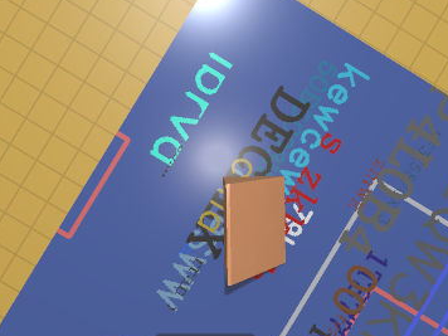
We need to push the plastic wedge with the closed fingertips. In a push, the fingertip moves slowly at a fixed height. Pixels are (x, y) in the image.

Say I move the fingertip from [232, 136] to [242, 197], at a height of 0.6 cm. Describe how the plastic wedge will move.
It slides along with almost no turn.
